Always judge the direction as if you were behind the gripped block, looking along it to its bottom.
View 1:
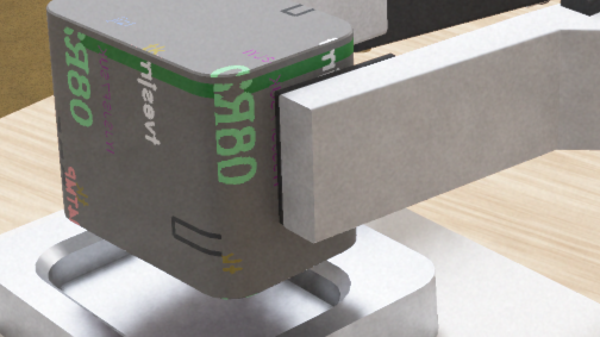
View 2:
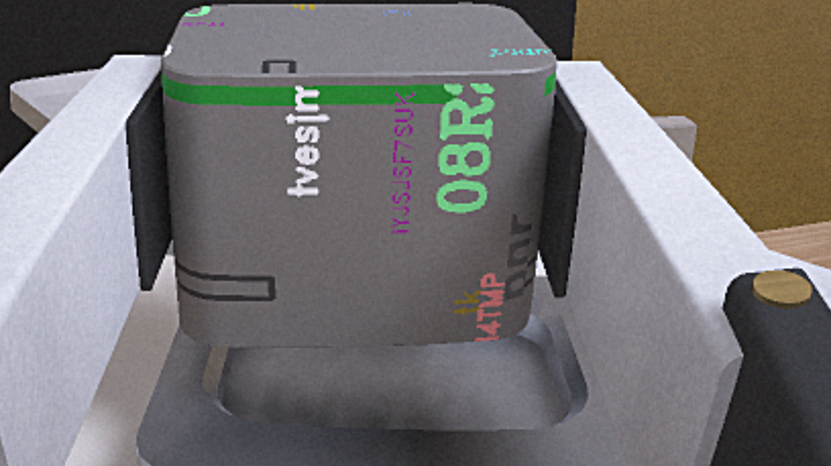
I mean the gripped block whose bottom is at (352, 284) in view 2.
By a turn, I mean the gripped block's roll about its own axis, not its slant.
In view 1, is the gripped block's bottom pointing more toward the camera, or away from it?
away
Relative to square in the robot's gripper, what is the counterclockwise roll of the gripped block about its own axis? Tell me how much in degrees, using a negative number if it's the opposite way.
3.9
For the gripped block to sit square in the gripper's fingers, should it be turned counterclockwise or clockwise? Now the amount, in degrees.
3.9° clockwise
